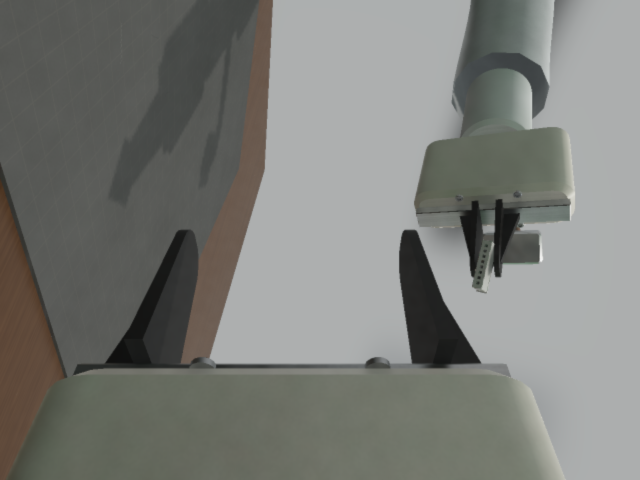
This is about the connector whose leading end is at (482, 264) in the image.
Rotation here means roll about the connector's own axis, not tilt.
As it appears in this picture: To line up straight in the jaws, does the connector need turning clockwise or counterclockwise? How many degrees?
13 deg counterclockwise
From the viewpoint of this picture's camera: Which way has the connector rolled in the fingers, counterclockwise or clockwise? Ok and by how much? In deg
13 deg clockwise
